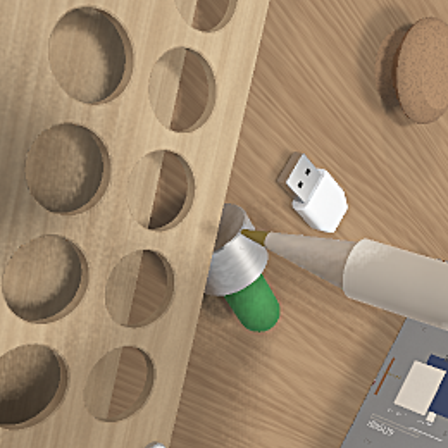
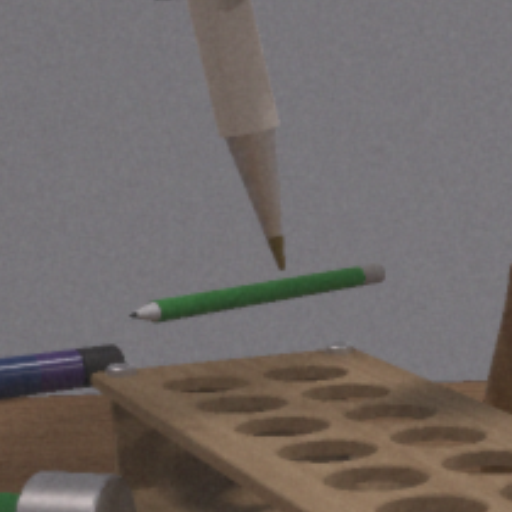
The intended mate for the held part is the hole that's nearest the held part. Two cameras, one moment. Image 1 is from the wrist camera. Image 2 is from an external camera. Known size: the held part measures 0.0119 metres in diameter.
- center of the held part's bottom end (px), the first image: x=242, y=231
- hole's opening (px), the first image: x=163, y=191
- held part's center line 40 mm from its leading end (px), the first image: x=413, y=285
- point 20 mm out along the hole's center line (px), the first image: x=221, y=207
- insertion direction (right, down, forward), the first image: [-0.80, -0.25, 0.55]
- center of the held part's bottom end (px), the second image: x=282, y=269
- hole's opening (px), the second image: x=282, y=425
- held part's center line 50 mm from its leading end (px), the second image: x=223, y=17
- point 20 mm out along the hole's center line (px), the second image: x=278, y=327
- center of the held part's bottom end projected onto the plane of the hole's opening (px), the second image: x=288, y=420
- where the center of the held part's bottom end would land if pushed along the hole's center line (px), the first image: x=150, y=205

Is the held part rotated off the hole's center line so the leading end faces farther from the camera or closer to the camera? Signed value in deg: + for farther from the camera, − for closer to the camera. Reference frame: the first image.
-11

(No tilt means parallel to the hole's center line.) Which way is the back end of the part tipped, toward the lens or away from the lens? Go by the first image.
Away from the lens

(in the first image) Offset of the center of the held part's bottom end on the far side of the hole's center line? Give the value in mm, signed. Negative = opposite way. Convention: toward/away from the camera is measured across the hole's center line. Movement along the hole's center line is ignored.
-2.5

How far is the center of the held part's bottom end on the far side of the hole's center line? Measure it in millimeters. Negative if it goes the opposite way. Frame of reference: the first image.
-2.5
